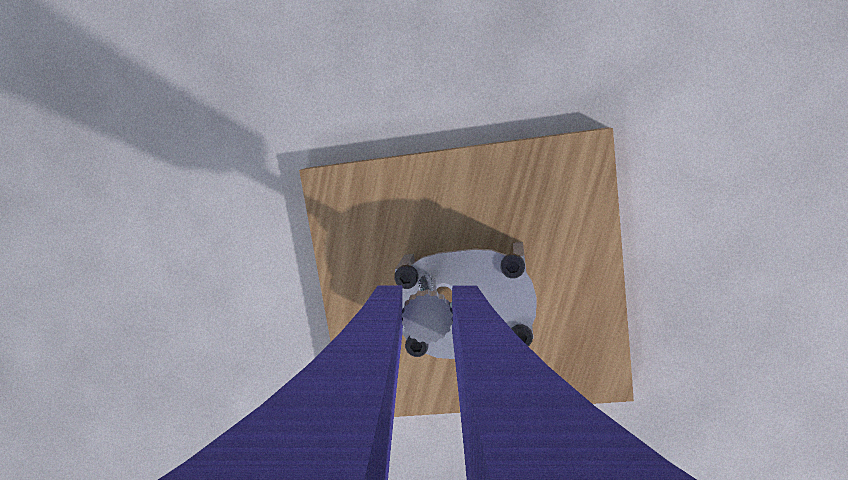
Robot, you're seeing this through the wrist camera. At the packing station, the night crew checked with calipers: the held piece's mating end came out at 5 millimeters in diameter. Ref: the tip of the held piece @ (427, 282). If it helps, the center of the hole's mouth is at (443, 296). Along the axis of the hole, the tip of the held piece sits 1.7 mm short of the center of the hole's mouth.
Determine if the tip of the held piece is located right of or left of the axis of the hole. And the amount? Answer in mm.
Left, 6 mm
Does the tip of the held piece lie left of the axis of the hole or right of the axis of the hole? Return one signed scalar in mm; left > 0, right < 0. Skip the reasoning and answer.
6
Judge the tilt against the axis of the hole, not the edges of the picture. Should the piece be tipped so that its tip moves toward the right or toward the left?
Its tip should move toward the right.
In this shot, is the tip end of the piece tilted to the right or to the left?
It's tilted to the left.
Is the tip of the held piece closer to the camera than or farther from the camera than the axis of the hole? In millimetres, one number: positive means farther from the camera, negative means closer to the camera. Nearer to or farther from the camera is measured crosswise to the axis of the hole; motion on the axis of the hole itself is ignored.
-3
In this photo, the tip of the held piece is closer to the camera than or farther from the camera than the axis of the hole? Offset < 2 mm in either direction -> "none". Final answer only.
Closer
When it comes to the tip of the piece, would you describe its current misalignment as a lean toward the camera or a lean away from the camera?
Away
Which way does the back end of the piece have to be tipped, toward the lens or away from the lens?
Away from the lens
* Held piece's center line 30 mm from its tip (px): (427, 318)
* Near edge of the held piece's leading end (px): (430, 274)
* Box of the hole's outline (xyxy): [433, 287, 453, 306]
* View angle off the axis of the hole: 19°
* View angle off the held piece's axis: 16°
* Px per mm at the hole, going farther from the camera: 3.4
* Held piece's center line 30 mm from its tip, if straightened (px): (410, 319)
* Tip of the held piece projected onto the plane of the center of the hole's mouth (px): (428, 280)
